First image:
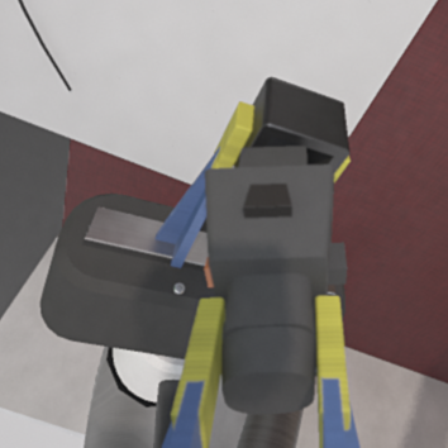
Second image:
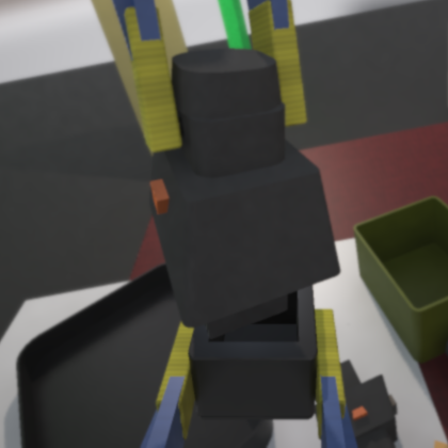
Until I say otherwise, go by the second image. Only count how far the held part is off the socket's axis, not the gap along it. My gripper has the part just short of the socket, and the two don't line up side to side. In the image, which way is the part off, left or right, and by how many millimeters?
Left, 6.1 mm
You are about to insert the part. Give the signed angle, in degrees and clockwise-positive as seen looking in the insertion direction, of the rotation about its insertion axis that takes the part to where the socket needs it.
+26°
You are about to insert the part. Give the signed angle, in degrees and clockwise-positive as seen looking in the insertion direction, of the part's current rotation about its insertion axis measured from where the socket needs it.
-26°
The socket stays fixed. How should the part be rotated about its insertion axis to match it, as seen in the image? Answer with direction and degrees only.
clockwise 26 degrees
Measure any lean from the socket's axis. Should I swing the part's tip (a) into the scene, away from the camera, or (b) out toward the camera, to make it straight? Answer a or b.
a
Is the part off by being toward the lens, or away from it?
Away from the lens, 1.3 mm.
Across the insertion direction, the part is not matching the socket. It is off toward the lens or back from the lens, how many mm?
Back from the lens, 1.3 mm.
